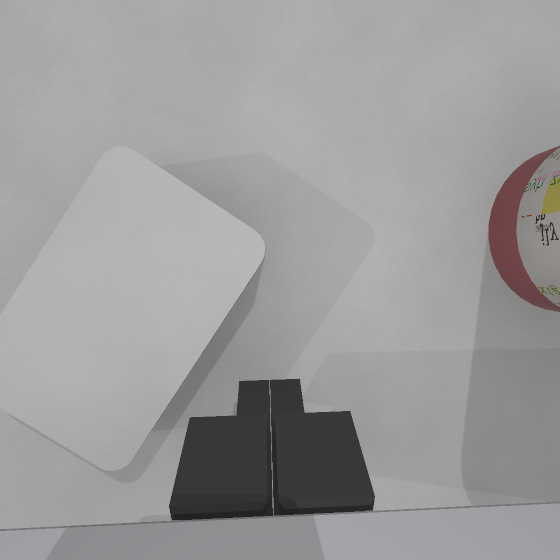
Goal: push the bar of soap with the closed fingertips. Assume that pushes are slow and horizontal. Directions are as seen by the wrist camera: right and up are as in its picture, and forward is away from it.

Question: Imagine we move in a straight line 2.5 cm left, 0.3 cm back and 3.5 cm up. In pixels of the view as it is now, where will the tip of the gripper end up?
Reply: (187, 287)

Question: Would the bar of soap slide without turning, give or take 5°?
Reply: No.
